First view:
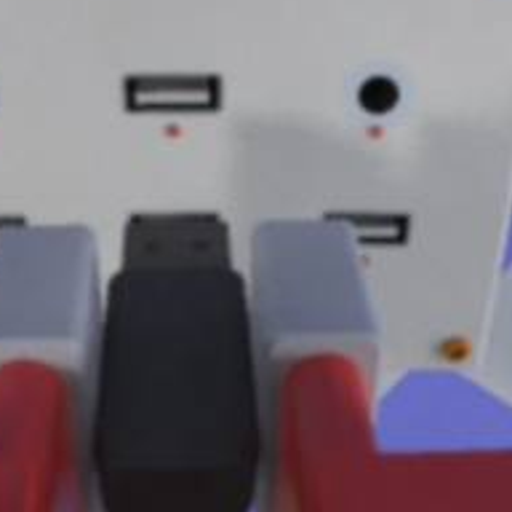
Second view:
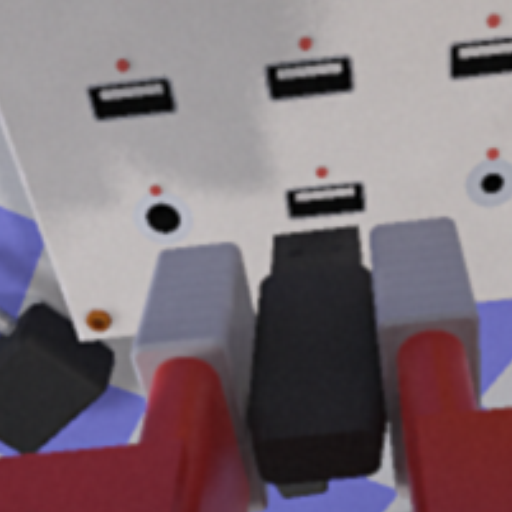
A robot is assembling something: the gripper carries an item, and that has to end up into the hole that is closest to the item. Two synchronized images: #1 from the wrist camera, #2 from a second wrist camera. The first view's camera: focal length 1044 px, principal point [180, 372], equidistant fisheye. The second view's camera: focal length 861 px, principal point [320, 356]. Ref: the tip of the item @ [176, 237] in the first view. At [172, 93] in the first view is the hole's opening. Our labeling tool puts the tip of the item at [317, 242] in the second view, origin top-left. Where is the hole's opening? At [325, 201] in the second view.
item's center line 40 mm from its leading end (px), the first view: [176, 481]
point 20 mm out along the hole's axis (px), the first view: [171, 161]
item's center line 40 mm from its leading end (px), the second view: [318, 445]
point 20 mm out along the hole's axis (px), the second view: [326, 266]
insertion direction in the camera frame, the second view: [0.00, -0.62, 0.78]
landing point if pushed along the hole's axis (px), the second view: [317, 161]
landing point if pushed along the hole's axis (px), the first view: [176, 142]

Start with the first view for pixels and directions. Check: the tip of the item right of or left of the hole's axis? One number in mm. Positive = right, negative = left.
0.6

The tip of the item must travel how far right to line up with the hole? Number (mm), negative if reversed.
-0.6

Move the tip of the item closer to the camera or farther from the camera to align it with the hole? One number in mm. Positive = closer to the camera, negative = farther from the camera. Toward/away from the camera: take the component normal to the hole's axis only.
7.2

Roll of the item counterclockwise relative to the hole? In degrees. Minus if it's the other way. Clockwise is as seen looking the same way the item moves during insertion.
1

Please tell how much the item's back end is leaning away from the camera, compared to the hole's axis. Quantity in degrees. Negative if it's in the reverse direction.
0
